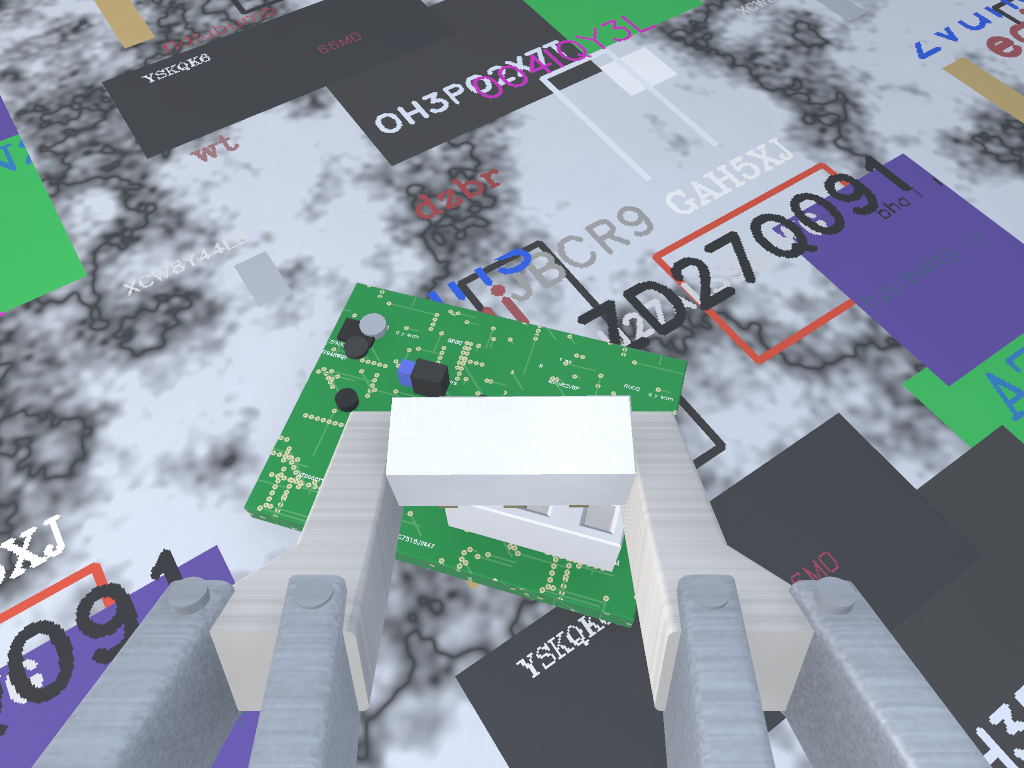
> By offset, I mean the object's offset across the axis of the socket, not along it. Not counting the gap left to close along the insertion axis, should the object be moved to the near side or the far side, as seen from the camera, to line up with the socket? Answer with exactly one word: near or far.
far
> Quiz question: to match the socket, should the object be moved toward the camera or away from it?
Away from it
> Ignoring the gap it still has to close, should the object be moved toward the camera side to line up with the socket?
No
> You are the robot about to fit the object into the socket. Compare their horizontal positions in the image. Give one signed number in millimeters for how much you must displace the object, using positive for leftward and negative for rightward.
-4 mm
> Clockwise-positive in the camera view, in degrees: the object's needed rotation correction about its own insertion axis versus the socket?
16°
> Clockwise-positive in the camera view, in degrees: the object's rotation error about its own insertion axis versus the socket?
-16°
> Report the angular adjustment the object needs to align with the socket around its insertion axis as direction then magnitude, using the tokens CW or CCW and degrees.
CW 16
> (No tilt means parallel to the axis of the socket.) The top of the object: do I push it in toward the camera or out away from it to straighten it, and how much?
Out away from the camera, 2 degrees
